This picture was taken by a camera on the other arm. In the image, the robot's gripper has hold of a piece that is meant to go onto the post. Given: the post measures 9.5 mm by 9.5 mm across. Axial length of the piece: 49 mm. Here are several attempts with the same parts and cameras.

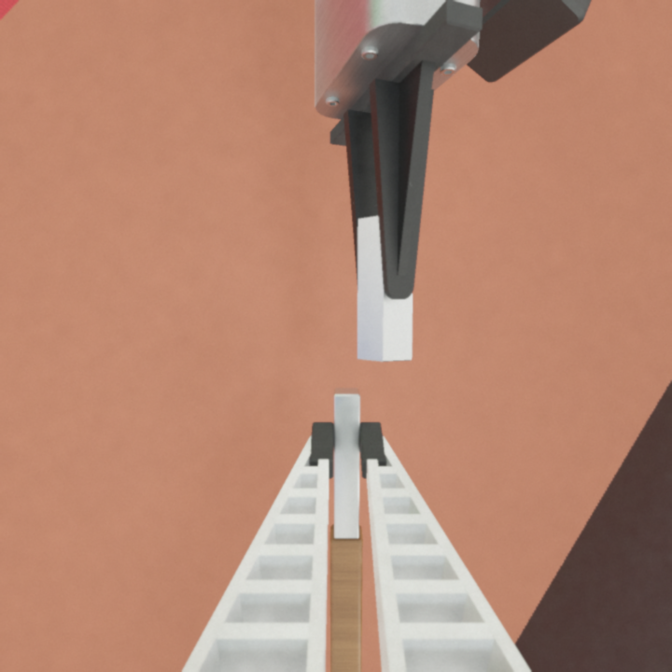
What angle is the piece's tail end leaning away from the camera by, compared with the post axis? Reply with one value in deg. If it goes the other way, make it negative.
5.1
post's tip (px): (346, 390)
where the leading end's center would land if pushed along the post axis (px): (384, 391)
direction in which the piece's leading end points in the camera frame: [0.00, 1.00, 0.07]

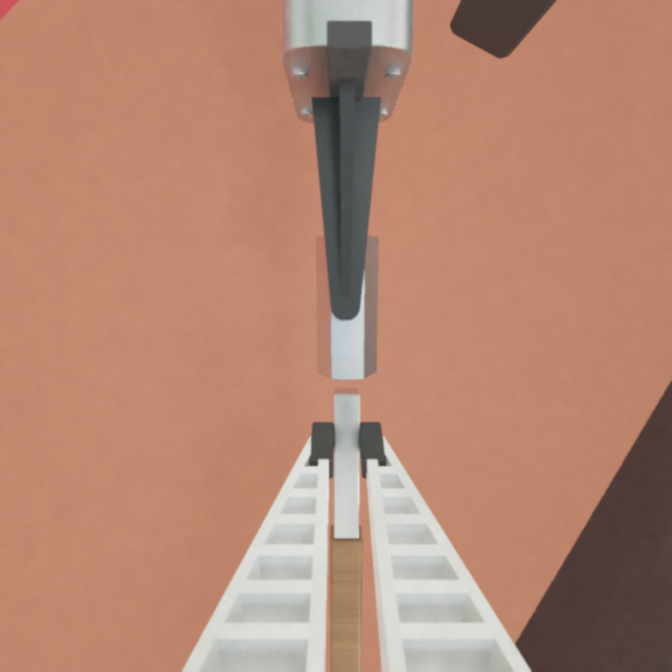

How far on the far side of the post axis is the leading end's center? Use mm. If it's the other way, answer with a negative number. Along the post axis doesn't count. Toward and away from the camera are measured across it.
0.0

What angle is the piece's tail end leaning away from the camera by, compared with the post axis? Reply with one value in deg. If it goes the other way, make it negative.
0.0

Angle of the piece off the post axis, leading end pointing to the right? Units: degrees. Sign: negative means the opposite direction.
0.0
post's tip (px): (346, 390)
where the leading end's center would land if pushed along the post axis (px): (346, 390)
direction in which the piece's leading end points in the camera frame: [0.00, 0.99, 0.16]

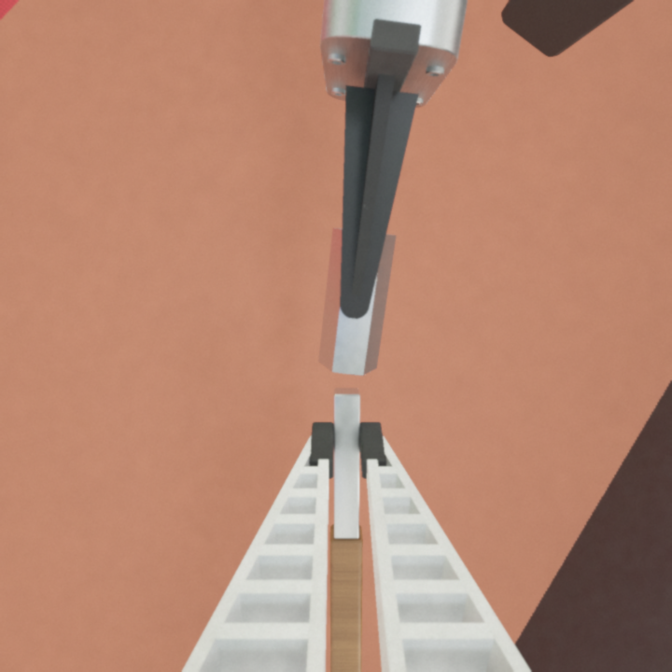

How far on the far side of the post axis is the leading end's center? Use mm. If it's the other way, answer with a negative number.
2.9

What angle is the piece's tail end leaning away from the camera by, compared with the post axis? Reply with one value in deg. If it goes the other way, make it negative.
-6.2

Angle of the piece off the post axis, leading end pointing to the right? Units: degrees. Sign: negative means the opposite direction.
-6.7
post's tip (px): (346, 390)
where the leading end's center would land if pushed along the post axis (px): (347, 388)
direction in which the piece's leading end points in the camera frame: [-0.11, 0.96, 0.26]

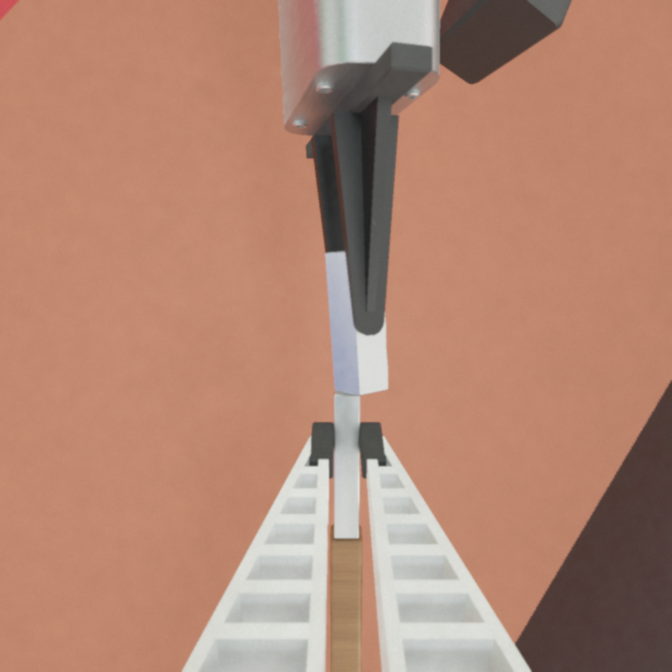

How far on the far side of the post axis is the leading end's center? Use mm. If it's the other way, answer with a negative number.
0.8

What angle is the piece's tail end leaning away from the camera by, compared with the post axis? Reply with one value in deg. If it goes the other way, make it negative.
-3.0

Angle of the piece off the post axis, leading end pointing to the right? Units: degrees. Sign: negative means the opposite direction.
3.7
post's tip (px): (346, 390)
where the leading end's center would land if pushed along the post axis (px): (362, 390)
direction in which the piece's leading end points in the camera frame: [0.07, 0.98, 0.21]

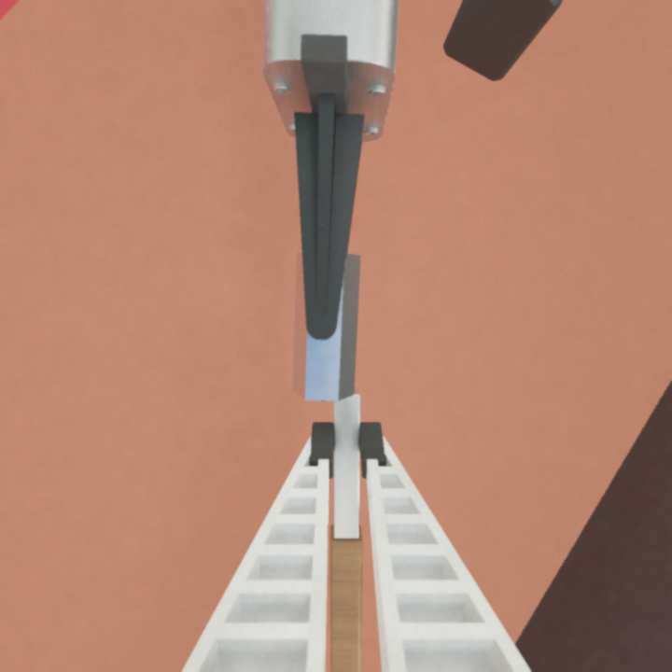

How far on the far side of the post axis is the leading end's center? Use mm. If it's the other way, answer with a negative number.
-6.7

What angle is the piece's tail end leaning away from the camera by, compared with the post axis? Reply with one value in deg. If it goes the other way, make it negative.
2.3

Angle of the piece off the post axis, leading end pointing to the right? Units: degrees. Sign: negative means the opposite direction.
-2.4
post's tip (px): (346, 390)
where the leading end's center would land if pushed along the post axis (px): (323, 396)
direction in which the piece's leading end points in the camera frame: [-0.04, 0.99, 0.12]

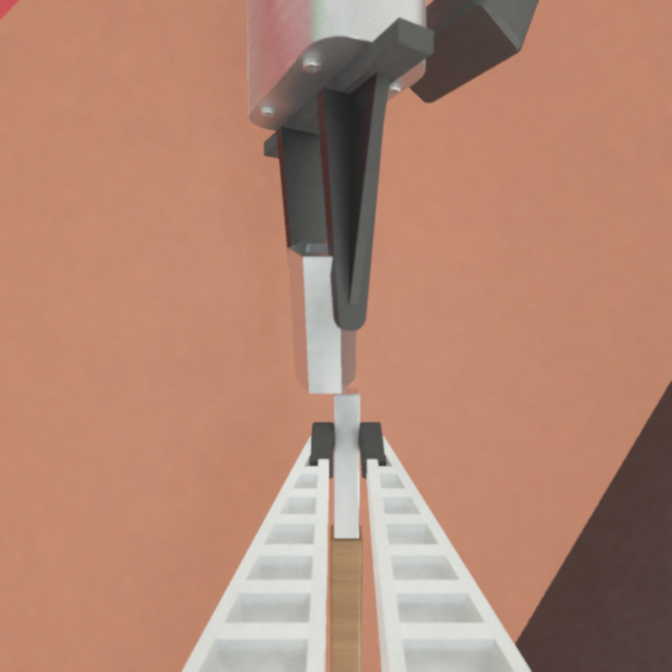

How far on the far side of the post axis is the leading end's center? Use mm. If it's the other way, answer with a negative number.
-1.0

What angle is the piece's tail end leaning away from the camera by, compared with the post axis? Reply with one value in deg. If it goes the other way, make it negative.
-18.5

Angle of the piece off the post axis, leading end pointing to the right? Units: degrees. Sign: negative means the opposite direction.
0.5
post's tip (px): (346, 390)
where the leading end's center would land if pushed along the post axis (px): (325, 391)
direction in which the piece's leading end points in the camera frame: [0.01, 0.89, 0.46]
